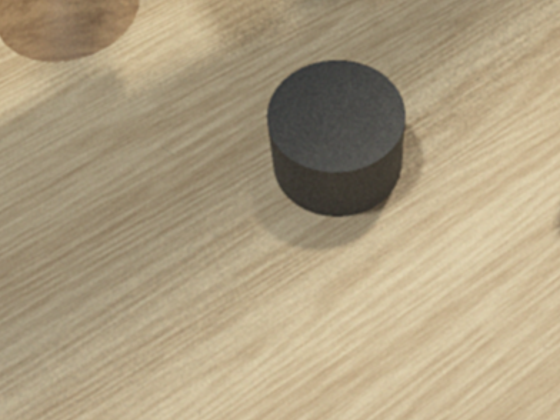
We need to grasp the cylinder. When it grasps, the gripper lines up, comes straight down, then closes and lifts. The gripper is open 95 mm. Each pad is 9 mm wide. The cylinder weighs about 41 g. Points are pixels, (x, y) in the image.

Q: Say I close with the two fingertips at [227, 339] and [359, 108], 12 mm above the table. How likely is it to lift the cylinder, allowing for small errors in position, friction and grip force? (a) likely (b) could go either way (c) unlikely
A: c
